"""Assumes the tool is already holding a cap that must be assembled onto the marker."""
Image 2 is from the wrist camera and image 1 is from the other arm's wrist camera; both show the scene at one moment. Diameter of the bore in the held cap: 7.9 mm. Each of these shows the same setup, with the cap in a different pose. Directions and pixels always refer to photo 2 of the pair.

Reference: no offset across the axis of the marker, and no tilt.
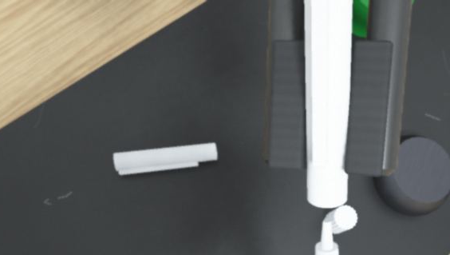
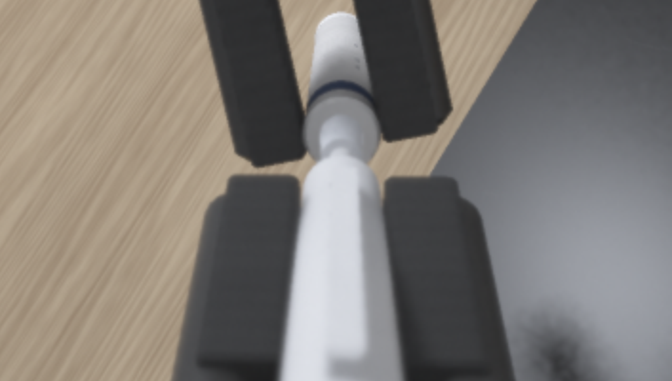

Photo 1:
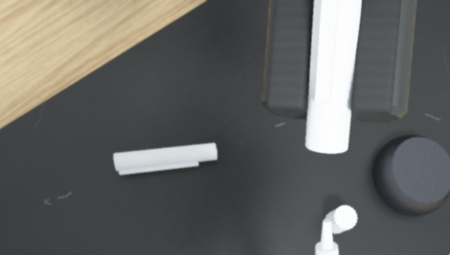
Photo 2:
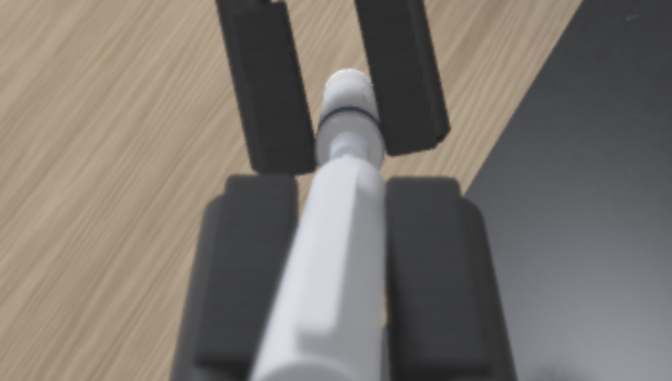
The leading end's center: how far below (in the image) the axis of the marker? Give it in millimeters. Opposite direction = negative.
-1.5

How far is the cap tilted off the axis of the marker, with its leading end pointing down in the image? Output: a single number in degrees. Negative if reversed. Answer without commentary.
-5

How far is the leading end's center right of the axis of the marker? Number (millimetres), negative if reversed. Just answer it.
-0.1

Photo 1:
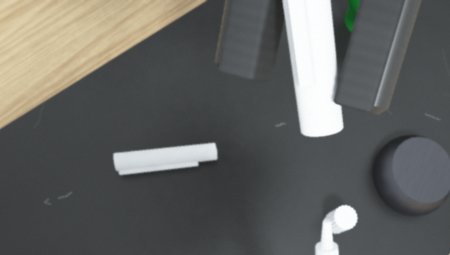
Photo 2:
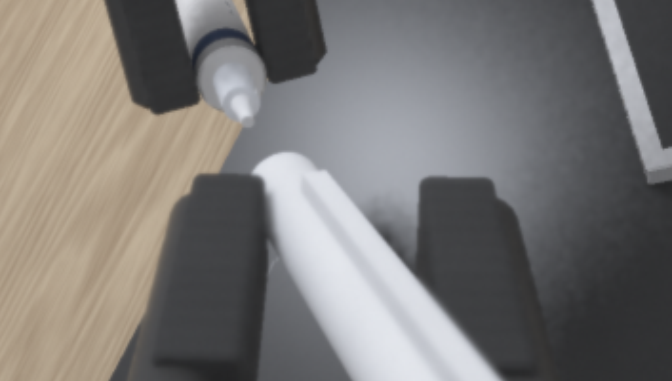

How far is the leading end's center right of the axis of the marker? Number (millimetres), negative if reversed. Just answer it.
+1.3

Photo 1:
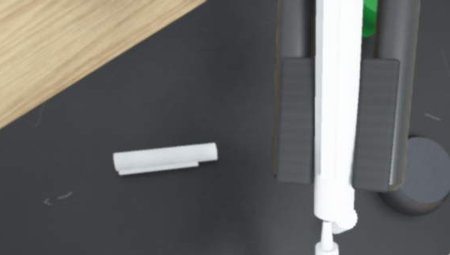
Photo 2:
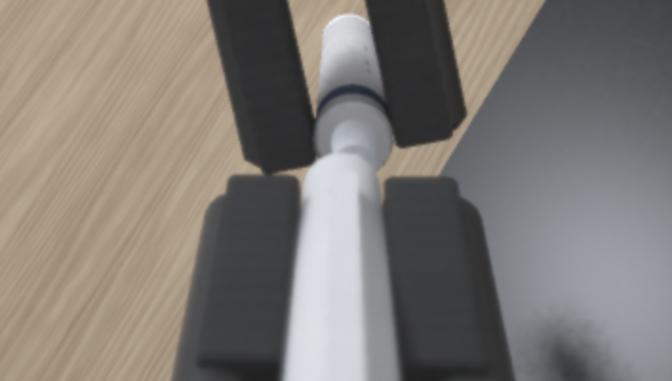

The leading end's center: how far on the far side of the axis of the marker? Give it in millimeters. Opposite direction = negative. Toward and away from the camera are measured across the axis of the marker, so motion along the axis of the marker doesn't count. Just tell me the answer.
-0.3

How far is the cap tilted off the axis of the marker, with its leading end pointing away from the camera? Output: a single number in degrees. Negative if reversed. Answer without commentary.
-4

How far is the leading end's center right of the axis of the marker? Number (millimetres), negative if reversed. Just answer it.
-1.8
